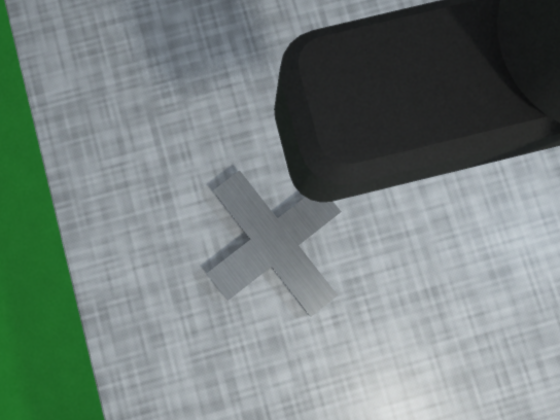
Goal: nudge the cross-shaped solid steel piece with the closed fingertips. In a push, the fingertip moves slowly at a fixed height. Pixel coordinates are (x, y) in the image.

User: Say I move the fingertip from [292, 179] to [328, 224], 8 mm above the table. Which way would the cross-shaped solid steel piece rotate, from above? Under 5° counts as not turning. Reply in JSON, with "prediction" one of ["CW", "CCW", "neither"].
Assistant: {"prediction": "CW"}
